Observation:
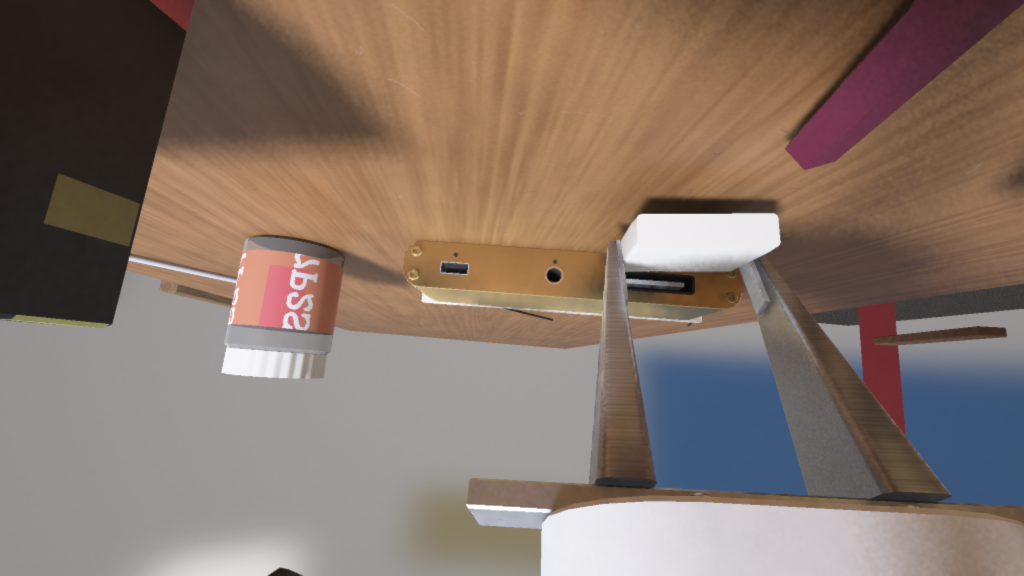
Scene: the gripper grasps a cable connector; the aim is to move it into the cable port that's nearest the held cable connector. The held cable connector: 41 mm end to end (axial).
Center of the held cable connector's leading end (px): (666, 263)
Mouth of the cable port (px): (655, 282)
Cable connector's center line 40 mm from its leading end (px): (705, 231)
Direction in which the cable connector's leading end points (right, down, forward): [0.09, 0.17, 0.98]
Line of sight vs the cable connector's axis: 20°
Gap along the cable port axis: 31.6 mm
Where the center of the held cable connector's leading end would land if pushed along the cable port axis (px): (642, 280)
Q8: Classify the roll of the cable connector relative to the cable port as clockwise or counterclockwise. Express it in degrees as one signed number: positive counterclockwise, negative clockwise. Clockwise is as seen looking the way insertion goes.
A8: +3
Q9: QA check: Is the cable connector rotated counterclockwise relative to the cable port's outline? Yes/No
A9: Yes
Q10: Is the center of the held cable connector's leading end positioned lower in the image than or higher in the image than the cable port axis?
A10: Higher
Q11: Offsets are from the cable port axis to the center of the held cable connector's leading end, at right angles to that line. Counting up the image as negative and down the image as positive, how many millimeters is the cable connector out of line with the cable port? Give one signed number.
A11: -1.0 mm
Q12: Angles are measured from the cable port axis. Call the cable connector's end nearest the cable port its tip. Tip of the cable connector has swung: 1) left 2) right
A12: 2
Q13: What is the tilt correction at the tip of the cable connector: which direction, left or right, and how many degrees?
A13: Left, 4°
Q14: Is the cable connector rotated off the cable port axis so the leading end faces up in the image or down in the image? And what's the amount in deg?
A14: Up, 1°
